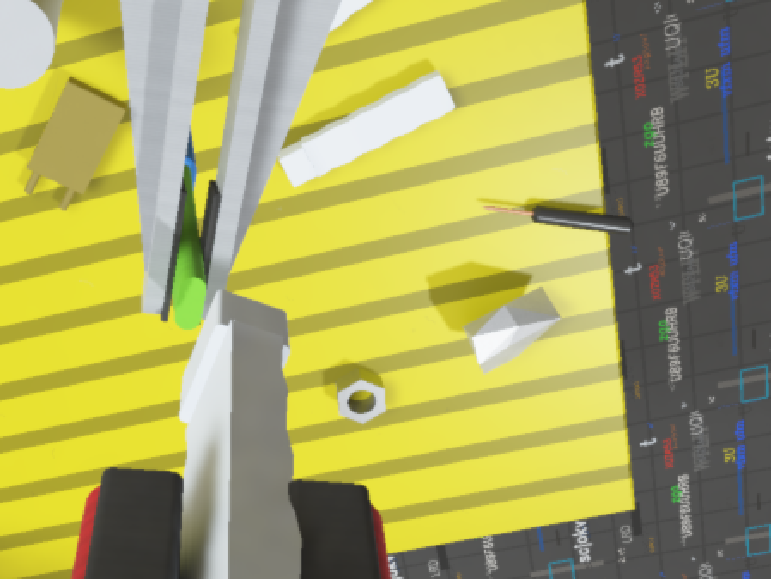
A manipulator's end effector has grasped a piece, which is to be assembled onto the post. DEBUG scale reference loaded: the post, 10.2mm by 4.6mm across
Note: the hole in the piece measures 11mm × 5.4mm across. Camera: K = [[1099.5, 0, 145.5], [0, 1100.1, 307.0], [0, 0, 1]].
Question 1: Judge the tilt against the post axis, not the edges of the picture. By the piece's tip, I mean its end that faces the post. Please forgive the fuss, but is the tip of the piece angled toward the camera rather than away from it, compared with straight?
No
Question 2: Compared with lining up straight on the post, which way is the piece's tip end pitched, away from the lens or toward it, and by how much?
Away from the lens, 6°
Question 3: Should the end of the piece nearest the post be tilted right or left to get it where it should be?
left
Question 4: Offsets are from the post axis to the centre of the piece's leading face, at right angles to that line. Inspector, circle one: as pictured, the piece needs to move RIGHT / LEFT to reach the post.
Left
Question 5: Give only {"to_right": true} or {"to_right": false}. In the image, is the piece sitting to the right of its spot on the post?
{"to_right": true}
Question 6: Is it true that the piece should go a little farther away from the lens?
No
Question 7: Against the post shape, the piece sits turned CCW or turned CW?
CW
